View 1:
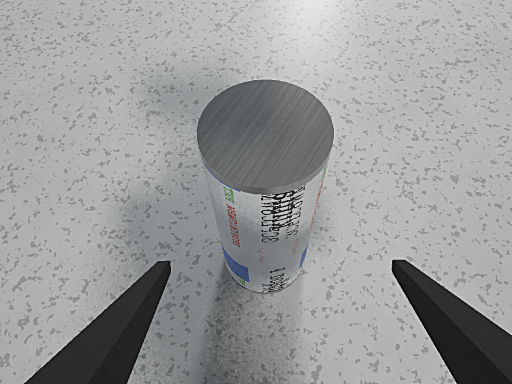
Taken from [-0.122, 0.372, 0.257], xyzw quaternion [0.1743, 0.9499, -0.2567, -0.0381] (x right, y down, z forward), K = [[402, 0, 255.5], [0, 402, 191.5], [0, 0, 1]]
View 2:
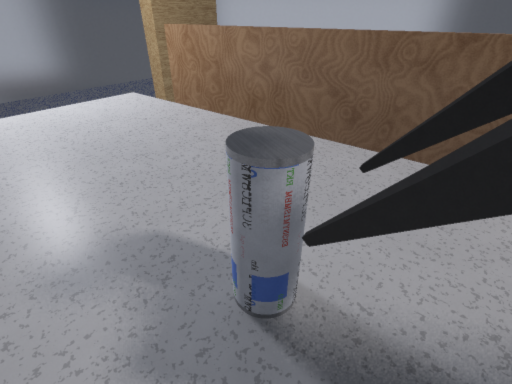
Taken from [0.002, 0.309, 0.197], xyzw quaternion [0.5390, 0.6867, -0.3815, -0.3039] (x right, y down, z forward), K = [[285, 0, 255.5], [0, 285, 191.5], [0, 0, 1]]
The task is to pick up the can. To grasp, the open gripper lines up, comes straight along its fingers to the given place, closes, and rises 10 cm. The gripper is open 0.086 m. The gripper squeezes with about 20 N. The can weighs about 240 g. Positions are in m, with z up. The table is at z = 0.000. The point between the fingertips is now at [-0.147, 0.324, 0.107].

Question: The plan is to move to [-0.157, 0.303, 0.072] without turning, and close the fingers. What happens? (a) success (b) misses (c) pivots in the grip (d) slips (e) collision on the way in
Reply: d
